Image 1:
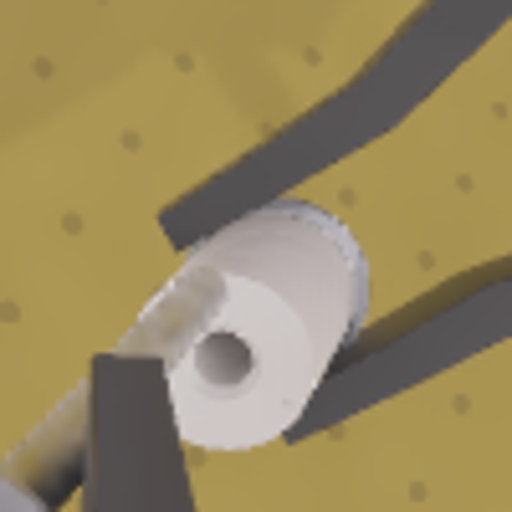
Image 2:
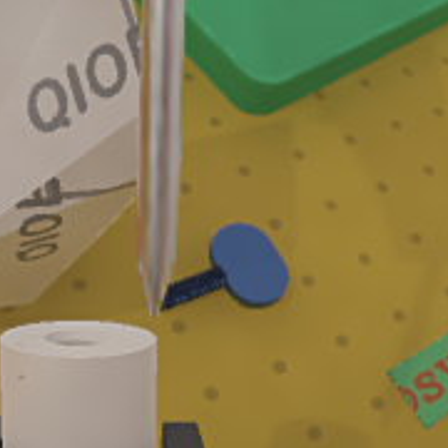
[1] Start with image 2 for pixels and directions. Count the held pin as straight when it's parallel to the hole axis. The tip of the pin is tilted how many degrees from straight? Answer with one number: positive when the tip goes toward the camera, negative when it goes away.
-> -3°
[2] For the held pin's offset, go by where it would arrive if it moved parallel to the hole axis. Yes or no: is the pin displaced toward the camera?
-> Yes
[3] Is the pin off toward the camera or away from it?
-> toward
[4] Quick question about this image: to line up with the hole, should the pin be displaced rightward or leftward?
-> It should be displaced leftward.
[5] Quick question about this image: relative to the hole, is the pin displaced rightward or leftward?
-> It's displaced rightward.
